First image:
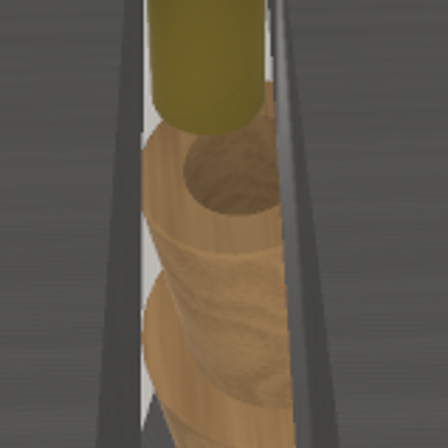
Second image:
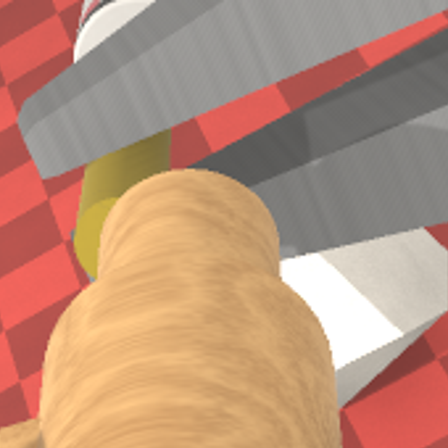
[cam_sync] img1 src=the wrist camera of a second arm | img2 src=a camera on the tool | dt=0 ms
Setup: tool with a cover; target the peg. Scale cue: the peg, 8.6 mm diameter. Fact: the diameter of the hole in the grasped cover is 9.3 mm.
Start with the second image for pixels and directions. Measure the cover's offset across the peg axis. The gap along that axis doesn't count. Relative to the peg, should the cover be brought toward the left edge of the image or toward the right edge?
It should be brought toward the left edge.

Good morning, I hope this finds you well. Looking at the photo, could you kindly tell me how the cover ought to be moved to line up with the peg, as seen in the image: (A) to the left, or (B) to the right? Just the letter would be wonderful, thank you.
A

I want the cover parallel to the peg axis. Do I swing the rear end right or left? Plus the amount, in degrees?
Left, 1°

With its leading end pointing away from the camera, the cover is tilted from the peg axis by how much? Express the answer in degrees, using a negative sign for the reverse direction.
-10

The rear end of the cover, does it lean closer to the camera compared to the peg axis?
No
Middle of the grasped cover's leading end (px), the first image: (245, 164)
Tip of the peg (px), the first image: (208, 92)
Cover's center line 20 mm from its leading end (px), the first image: (284, 310)
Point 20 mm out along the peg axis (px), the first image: (212, 258)
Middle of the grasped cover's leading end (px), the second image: (189, 249)
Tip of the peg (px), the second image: (120, 242)
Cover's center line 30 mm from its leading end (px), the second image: (188, 443)
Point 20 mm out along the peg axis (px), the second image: (112, 327)
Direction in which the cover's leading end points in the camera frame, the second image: [0.01, -0.68, 0.73]
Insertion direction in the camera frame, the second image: [0.01, -0.55, 0.84]
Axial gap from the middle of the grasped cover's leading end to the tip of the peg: 2 mm
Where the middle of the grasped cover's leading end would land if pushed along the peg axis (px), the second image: (189, 243)
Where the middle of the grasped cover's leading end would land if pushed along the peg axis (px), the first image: (244, 150)

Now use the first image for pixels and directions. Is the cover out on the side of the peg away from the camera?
No
